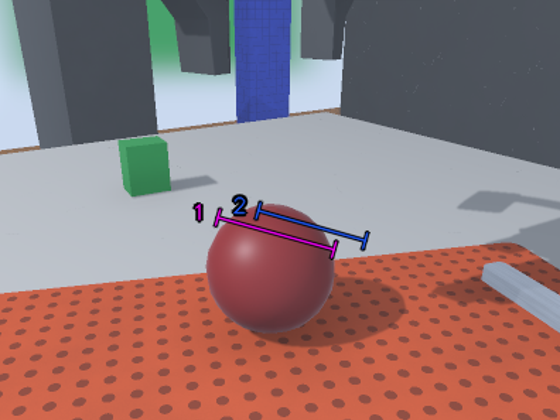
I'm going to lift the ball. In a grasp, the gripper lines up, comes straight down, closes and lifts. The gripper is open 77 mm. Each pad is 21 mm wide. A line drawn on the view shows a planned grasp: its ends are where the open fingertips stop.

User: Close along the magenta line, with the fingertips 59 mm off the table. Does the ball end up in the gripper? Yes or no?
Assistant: No
